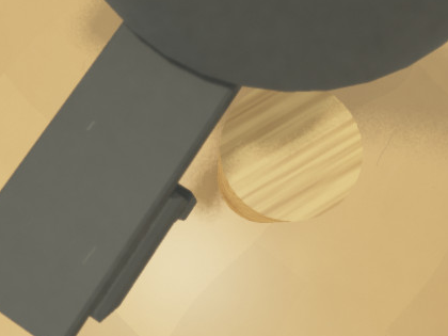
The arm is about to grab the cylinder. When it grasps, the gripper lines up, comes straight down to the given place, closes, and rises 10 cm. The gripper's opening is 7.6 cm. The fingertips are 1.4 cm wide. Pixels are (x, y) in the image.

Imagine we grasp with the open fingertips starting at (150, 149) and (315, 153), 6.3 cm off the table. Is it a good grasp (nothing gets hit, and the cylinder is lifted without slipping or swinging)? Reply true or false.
false
